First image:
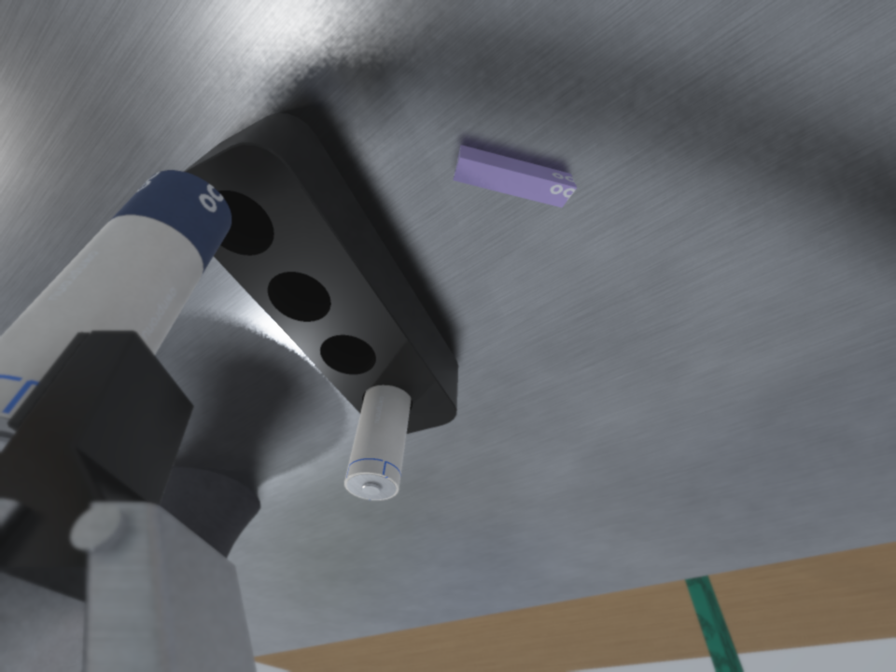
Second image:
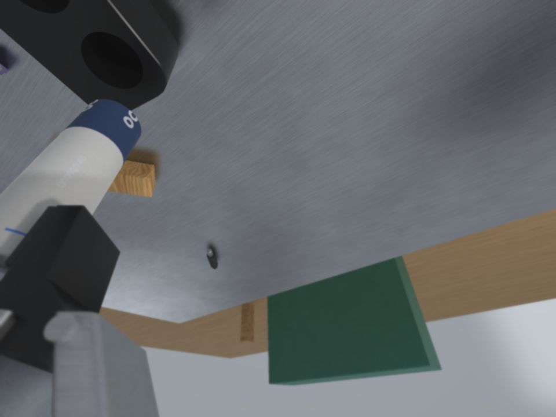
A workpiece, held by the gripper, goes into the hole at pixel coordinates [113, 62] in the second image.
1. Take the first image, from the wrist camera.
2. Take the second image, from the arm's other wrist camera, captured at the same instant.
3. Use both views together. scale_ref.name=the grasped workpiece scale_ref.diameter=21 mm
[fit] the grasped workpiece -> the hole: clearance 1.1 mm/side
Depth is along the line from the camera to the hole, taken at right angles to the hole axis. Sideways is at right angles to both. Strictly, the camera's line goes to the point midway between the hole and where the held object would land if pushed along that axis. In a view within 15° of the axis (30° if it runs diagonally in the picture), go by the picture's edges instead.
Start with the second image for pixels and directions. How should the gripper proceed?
Swing the workpiece's back end 6 degrees right and 2 degrees to the far side, pivoting on its leading end. Shift the workpiece 11.0 mm left and 10.9 mm to the near side. Then guide it straight in.
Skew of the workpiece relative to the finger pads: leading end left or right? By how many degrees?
0 degrees
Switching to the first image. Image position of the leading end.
(190, 206)
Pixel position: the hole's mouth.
(237, 224)
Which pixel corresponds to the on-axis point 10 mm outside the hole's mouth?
(224, 240)
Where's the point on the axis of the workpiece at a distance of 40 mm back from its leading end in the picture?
(111, 312)
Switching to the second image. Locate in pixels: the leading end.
(115, 122)
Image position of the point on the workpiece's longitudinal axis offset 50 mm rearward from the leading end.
(46, 211)
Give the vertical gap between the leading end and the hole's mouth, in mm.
19.7 mm
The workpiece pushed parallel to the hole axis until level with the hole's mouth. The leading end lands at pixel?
(128, 97)
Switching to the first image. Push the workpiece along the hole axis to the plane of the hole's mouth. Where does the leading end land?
(221, 177)
